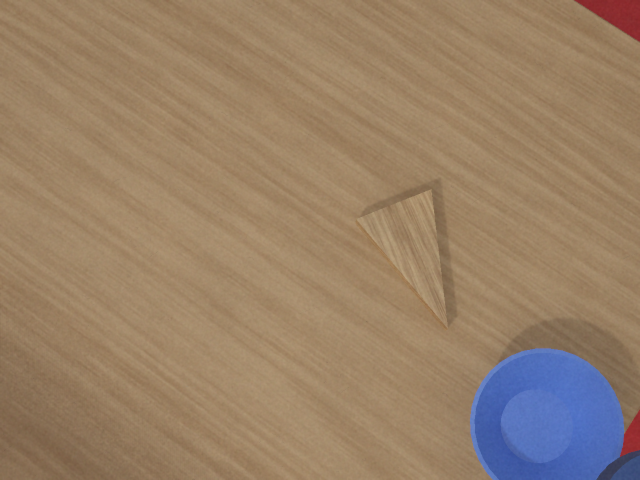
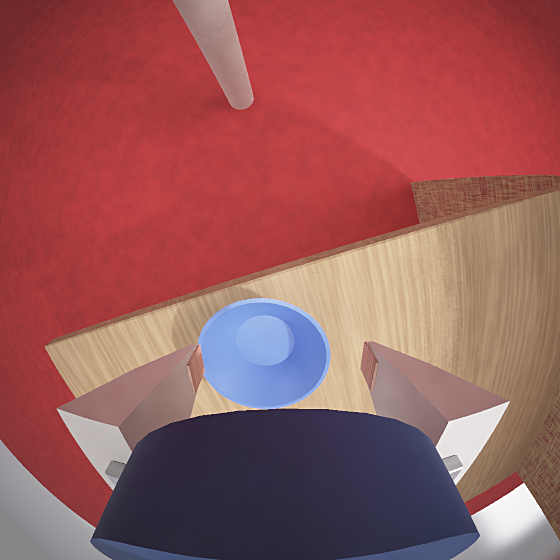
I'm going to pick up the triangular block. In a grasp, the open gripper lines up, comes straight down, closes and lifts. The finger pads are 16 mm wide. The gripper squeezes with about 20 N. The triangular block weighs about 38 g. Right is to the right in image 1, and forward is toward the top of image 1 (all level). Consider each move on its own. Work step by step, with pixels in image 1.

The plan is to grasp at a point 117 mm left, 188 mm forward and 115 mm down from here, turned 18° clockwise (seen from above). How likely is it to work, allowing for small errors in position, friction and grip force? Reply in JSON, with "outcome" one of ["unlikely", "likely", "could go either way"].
Open fingertips: (371, 281) and (461, 247)
Their height above the table: 7 mm
Way in: clear.
The fingers overlap it by 10 mm from their tips.
Width at the pads: 40 mm
Once gripped, the pads press on it about 15° from head-on.
Weight: about 38 g
Center of mass: (410, 246), 15 mm horizontally from the middle of where it's gripped
The pads can hold that.
Answer: {"outcome": "likely"}

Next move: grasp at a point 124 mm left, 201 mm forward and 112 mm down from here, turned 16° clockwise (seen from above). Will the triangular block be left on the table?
Open fingertips: (363, 266) and (452, 229)
Their height above the table: 10 mm
Way in: clear.
The fingers overlap it by 7 mm from their tips.
Width at the pads: 49 mm
Once gripped, the pads press on it about 15° from head-on.
Weight: about 38 g
Center of mass: (410, 246), 0 mm horizontally from the middle of where it's gripped
The pads can hold that.
Answer: No.

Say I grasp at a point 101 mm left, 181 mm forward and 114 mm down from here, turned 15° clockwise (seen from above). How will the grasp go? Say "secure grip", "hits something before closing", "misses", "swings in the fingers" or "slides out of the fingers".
Open fingertips: (391, 290) and (480, 253)
Their height above the table: 8 mm
Way in: clear.
The fingers overlap it by 9 mm from their tips.
Width at the pads: 32 mm
Once gripped, the pads press on it about 15° from head-on.
Weight: about 38 g
Center of mass: (410, 246), 27 mm horizontally from the middle of where it's gripped
The pads can hold that.
Answer: secure grip
